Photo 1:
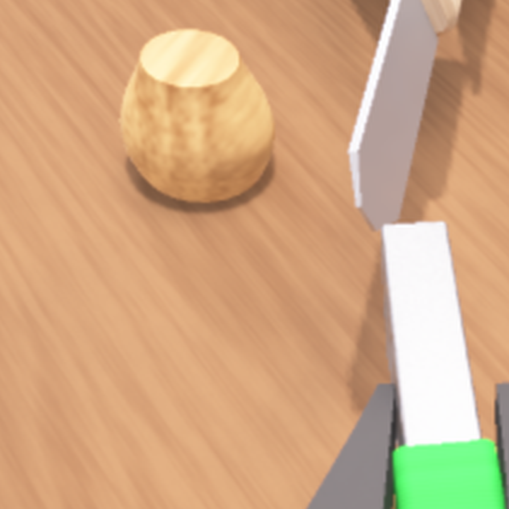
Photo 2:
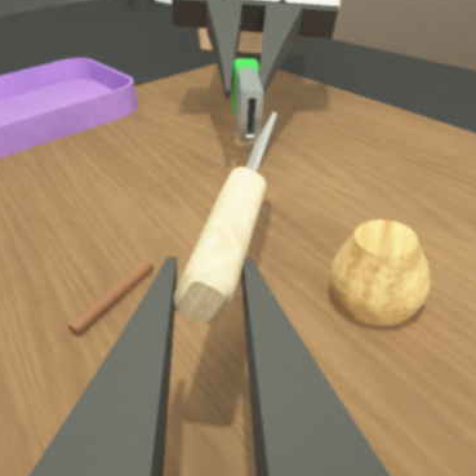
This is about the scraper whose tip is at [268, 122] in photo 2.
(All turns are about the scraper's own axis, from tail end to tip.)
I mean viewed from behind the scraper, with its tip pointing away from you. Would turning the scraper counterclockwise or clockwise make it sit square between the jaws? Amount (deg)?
counterclockwise, 24°

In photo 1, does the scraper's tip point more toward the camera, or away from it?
toward

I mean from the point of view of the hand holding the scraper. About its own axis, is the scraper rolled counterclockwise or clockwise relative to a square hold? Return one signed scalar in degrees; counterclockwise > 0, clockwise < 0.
-24

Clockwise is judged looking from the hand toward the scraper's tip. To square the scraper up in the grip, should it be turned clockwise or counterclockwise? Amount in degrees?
counterclockwise, 24°

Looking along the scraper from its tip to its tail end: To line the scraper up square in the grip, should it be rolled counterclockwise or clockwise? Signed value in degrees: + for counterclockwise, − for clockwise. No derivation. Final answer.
-24
